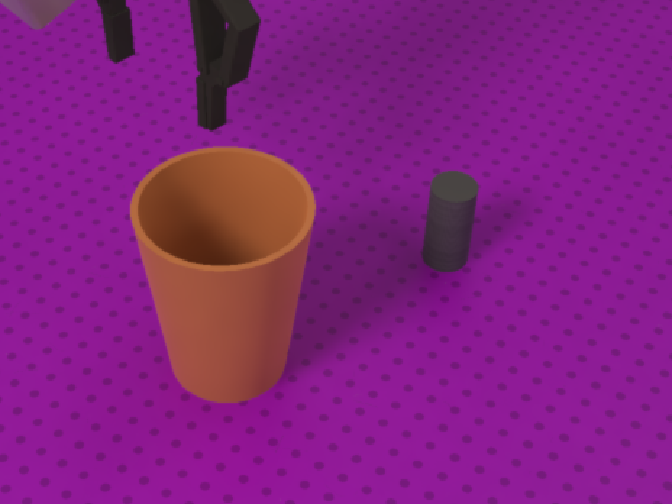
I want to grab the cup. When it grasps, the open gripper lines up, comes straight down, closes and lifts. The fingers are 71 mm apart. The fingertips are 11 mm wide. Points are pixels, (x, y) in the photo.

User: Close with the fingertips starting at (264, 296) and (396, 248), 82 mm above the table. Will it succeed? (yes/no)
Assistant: no
